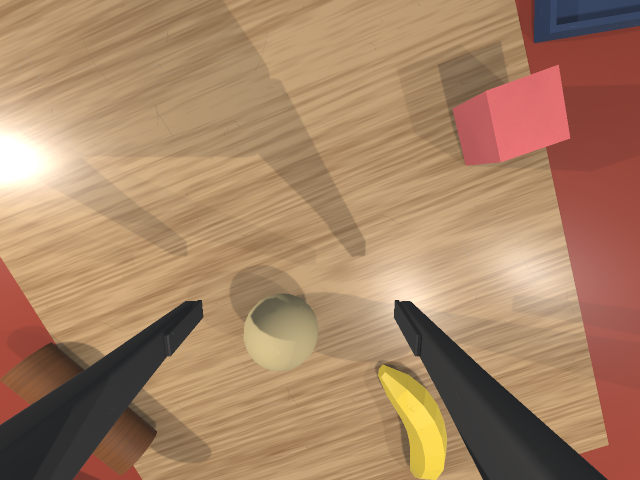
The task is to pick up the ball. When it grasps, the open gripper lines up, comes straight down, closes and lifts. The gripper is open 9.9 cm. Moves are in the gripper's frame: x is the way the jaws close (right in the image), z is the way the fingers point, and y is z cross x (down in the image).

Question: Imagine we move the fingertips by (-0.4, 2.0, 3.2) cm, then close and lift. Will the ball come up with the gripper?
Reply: Yes.
